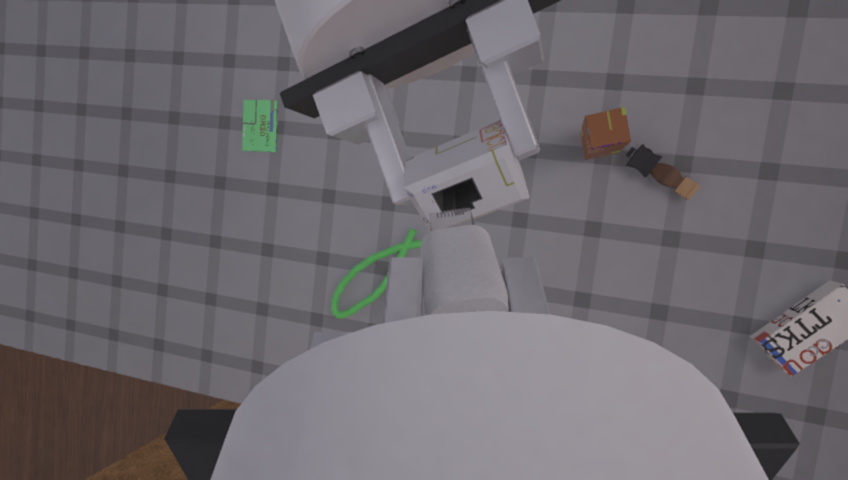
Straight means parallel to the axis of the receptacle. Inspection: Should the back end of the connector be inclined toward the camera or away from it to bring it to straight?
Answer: The back end should be inclined 8° away from the camera.
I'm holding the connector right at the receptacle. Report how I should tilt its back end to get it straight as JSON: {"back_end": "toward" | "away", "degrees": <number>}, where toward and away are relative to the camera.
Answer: {"back_end": "away", "degrees": 8}
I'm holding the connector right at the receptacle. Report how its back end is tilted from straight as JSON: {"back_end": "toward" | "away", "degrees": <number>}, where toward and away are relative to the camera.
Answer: {"back_end": "toward", "degrees": 8}
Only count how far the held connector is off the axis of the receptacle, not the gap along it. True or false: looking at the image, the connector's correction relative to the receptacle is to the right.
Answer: True
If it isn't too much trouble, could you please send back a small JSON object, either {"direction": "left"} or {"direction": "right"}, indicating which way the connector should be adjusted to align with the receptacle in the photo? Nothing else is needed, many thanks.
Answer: {"direction": "right"}
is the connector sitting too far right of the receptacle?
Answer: no
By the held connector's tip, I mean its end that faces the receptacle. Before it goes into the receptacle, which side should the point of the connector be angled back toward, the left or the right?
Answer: It should be angled back toward the right.
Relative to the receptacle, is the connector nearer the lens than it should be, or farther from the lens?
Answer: Farther
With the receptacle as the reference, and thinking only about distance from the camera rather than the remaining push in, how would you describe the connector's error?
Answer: Further from the camera than the target
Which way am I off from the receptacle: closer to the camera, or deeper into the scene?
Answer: Deeper into the scene.
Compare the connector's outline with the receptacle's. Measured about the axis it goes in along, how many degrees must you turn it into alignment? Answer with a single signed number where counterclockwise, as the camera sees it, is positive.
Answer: +18 degrees
